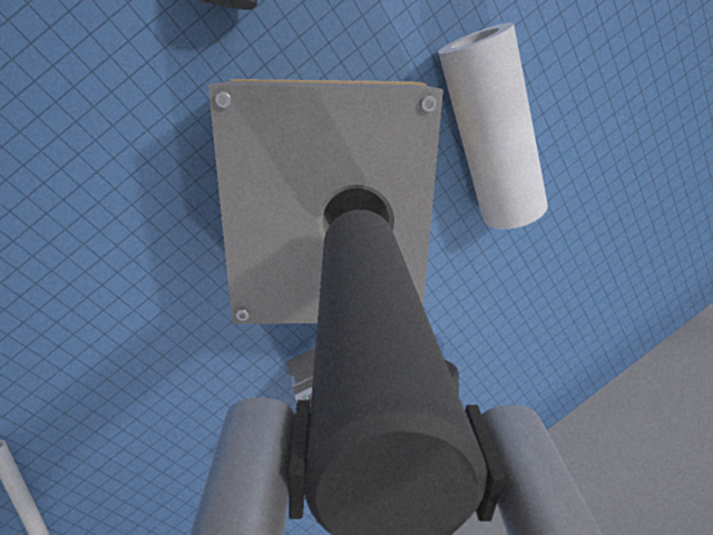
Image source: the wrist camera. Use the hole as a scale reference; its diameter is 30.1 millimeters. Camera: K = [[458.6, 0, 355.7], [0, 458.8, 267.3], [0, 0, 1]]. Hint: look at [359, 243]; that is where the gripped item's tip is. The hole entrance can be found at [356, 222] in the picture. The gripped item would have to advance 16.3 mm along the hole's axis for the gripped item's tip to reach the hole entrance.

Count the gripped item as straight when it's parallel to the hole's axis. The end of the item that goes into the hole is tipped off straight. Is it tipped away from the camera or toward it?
away

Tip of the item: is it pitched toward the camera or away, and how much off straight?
Away, 3°

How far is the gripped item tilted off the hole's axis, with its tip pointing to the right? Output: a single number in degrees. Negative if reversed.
-1

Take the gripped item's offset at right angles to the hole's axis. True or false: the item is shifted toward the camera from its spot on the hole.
False

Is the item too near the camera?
No

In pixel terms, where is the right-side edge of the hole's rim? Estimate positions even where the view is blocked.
[389, 218]

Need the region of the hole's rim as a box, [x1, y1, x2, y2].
[322, 189, 389, 253]

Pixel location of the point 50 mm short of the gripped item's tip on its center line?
[366, 293]

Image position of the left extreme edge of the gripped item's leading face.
[328, 247]

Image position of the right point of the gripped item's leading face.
[389, 239]

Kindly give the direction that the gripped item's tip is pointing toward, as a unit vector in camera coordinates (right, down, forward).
[-0.04, -0.36, 0.93]

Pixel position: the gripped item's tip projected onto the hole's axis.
[357, 234]

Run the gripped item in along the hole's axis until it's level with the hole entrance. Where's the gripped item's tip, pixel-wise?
[357, 230]
